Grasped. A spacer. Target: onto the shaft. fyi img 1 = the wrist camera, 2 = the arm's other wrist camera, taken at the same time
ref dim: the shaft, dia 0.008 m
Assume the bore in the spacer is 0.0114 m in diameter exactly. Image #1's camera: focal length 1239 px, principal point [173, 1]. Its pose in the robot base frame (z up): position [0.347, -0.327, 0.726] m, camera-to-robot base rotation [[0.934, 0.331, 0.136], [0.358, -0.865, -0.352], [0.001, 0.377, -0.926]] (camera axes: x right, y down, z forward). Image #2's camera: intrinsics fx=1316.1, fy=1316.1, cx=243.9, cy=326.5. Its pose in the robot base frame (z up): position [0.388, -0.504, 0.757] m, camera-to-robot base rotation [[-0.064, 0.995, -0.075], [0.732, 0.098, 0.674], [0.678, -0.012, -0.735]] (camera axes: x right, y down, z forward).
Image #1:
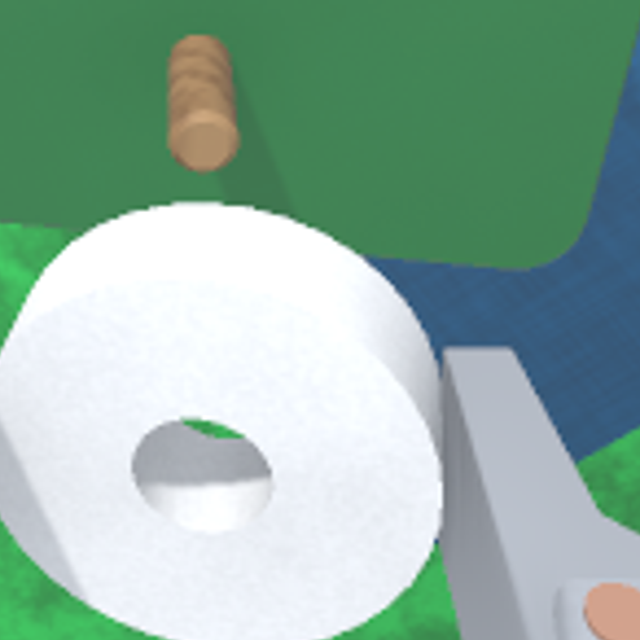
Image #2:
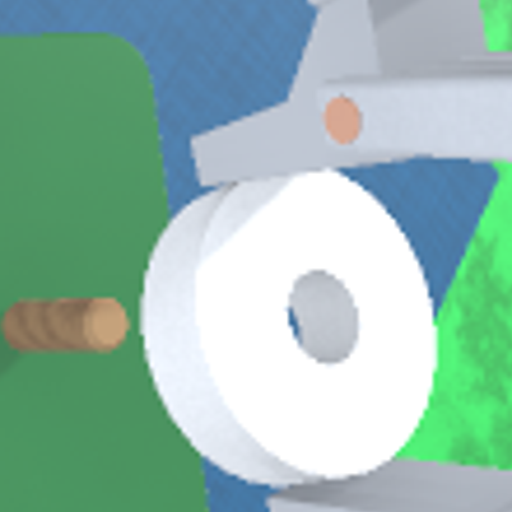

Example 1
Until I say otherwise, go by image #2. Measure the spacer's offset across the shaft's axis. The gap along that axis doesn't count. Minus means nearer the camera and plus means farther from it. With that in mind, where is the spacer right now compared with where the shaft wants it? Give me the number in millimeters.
-3 mm

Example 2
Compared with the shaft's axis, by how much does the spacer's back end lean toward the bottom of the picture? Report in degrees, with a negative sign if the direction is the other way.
-10

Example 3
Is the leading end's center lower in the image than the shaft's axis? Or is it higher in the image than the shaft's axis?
lower

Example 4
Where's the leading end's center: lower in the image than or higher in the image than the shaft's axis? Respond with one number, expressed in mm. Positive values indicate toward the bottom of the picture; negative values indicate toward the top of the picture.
2

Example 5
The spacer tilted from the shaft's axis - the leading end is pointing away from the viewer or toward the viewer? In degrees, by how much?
3° away

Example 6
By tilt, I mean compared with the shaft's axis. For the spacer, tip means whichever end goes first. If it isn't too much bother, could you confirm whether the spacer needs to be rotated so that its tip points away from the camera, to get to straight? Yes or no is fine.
No
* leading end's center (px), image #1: [222, 387]
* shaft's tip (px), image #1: [203, 145]
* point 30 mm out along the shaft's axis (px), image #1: [211, 305]
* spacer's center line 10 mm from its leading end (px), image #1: [203, 469]
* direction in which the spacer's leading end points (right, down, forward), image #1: [0.19, -0.38, 0.91]
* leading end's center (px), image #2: [266, 334]
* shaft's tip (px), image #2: [109, 324]
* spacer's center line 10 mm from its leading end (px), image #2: [320, 318]
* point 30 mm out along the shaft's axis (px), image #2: [249, 321]
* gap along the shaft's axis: 37 mm
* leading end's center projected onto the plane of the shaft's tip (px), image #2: [90, 336]
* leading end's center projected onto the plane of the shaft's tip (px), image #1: [210, 174]

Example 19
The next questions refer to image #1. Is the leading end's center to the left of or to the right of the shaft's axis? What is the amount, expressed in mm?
1 mm right
